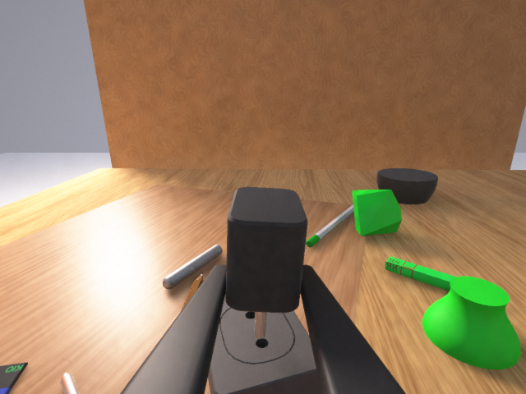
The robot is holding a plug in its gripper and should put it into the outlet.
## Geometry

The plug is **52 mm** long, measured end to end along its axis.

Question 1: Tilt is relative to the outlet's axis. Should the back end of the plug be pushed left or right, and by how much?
Left, 4°
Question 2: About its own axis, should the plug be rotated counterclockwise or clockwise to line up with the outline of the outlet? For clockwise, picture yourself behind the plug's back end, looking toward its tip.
counterclockwise
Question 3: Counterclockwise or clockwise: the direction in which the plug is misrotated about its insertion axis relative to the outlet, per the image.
clockwise
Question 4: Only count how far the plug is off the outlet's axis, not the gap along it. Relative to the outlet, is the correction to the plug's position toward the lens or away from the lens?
Away from the lens
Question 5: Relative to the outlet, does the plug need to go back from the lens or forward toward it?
Back from the lens, 10 mm.
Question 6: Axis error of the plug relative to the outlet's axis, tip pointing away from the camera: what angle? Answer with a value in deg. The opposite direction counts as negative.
-1
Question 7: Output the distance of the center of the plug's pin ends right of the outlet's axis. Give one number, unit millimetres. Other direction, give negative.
2
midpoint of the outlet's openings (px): [256, 328]
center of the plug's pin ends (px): [259, 319]
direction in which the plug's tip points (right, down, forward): [-0.06, 0.95, 0.30]
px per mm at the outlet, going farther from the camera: 1.5
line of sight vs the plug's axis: 51°
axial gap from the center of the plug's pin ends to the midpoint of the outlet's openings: 13 mm
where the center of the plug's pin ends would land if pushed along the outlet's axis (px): [260, 344]
